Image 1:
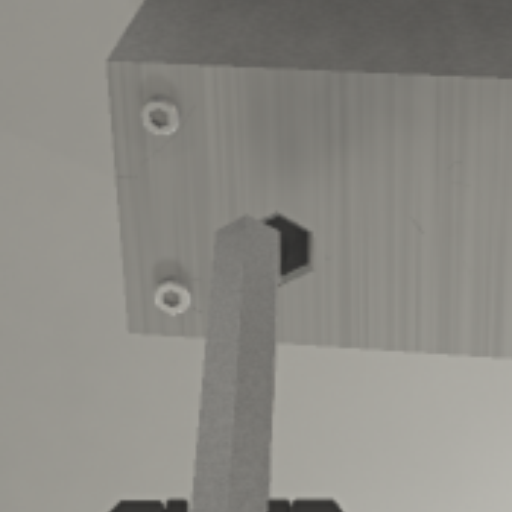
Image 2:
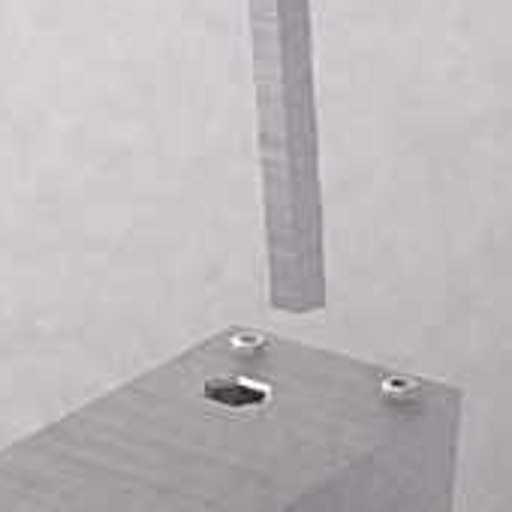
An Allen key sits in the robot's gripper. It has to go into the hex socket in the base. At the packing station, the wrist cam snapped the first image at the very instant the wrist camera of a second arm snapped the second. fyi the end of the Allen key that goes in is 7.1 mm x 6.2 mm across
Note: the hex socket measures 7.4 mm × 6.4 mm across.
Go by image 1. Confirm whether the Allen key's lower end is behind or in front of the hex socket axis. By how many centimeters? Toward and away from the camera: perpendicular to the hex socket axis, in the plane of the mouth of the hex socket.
0.70 cm in front

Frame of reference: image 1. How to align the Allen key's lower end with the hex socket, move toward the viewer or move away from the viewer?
away

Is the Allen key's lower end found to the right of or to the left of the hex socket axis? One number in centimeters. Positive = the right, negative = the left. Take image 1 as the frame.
-0.31

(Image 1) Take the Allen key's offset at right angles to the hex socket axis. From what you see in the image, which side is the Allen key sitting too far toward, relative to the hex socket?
The left

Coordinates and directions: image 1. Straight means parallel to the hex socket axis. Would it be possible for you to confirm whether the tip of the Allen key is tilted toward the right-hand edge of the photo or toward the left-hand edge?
It is tilted toward the left-hand edge.

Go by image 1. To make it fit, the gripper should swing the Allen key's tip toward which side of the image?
Right
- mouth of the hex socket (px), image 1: [277, 249]
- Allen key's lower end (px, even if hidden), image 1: [247, 244]
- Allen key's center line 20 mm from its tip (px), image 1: [240, 356]
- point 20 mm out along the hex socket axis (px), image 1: [241, 346]
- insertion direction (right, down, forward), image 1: [0.17, -0.52, 0.83]
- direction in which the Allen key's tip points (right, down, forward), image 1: [0.01, -0.55, 0.83]
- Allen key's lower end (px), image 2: [300, 301]
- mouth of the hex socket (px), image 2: [237, 391]
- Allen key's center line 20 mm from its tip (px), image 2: [289, 141]
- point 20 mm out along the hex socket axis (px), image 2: [244, 231]
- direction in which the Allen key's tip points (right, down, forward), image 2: [0.08, 0.85, 0.51]
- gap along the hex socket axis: 1.32 cm
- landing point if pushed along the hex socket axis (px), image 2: [294, 407]
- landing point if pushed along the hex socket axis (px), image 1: [271, 184]
